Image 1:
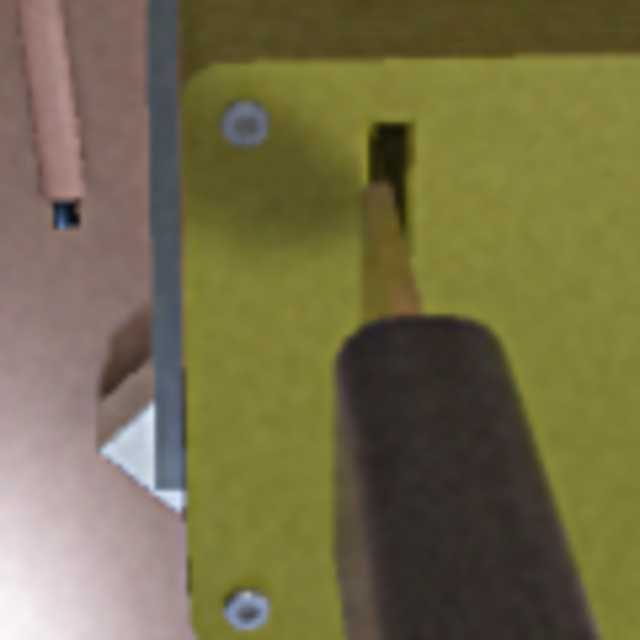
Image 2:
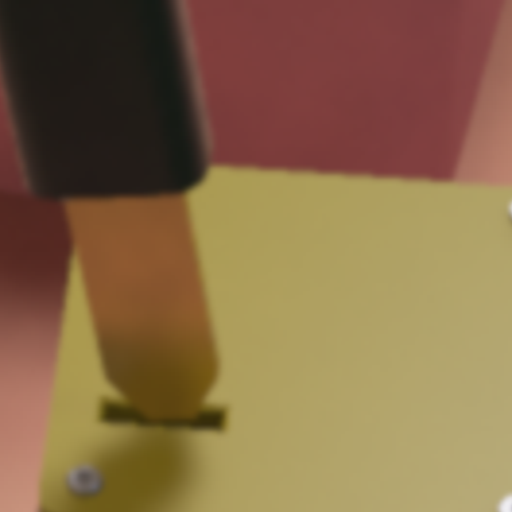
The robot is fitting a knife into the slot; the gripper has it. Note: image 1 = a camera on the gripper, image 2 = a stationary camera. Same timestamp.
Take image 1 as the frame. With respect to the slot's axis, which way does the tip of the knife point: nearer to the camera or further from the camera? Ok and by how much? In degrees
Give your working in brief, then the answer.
If it were straight, the knife would be seen about 31° from end-on
It's seen about 23° from end-on
Its rear end leans 31 - 23 = 8° nearer to the camera, so its tip points further from the camera
Answer: 8° further

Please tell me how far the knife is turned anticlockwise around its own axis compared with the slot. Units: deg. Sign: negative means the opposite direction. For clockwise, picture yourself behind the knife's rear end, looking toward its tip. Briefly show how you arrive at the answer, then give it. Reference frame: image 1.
Across its tip, its midline runs from (360, 225) to (374, 225)
Matched to the slot, that would run from (360, 225) to (374, 225)
So it's rolled about 0°
Answer: 0
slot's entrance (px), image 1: (387, 200)
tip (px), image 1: (367, 225)
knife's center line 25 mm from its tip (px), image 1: (395, 347)
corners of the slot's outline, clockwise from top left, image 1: (370, 126), (408, 125), (404, 273), (367, 274)
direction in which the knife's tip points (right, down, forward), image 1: [0.00, -0.25, 0.97]
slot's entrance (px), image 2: (163, 414)
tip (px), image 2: (172, 415)
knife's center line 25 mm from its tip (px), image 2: (142, 273)
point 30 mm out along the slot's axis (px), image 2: (165, 241)
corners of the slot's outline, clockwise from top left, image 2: (103, 399), (224, 408), (222, 428), (100, 419)
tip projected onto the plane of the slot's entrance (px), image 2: (172, 426)
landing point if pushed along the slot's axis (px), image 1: (365, 214)
